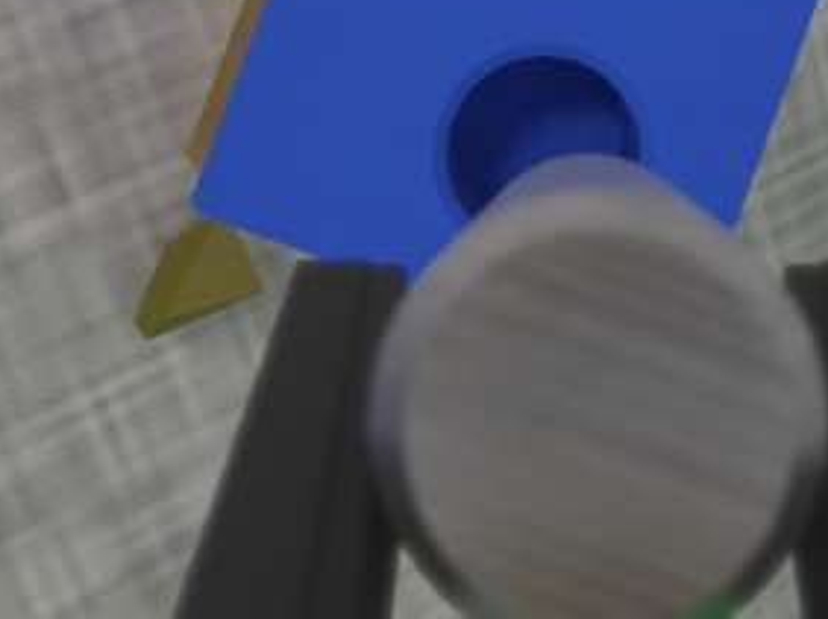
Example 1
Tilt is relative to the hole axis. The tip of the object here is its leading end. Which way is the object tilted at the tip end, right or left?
Right

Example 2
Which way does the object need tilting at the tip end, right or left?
Left

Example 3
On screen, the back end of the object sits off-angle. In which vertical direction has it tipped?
Up

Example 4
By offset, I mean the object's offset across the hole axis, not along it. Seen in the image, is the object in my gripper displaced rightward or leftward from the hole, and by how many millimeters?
Rightward, 1.1 mm

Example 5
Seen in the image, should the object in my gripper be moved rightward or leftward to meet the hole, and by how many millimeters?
Leftward, 1.1 mm

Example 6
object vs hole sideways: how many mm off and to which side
1.1 mm, right
